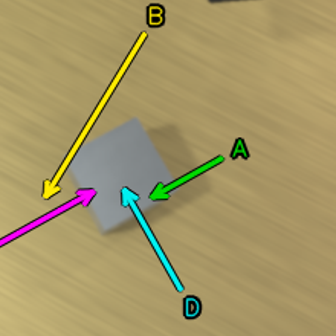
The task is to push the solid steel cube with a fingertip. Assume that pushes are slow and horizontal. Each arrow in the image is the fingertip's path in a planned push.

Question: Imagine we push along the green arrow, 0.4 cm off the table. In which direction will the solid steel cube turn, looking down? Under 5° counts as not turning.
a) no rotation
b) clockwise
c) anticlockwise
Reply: b
